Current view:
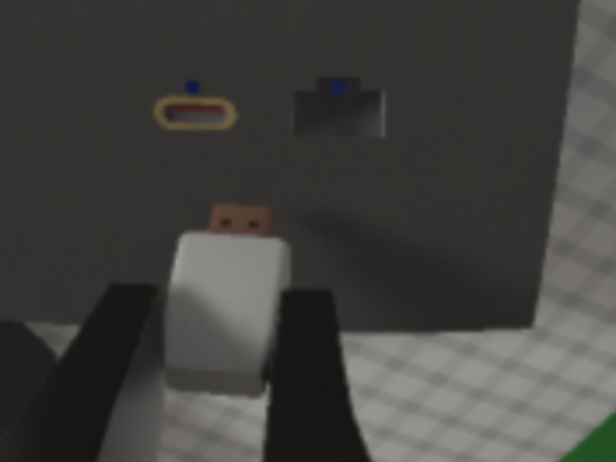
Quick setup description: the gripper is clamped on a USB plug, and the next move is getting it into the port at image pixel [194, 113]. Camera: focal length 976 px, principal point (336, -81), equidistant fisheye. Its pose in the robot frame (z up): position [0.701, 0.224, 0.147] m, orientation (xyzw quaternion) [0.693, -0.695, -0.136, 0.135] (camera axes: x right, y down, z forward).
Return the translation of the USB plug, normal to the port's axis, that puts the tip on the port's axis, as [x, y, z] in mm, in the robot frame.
[10.8, 6.7, 0.0]

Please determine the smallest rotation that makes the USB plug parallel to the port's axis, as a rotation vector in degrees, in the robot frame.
[4, 10, 0]

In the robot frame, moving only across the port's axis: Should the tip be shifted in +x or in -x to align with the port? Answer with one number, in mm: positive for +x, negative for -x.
10.8

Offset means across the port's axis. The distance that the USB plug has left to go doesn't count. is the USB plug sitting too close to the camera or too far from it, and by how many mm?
too far from the camera, 9.2 mm

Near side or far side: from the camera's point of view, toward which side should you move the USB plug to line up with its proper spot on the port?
Near side

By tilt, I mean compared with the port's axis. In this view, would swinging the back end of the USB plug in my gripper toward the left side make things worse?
Yes

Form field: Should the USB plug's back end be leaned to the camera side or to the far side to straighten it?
The back end should be leaned 11° to the camera side.

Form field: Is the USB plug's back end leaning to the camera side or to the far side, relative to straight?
The back end leans 11° to the far side.
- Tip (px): (244, 210)
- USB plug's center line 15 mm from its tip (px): (227, 301)
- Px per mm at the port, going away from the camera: 6.1
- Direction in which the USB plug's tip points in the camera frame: [0.07, -0.53, 0.84]
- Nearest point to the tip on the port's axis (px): (187, 144)
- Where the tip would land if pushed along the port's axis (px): (248, 178)
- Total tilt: 11°
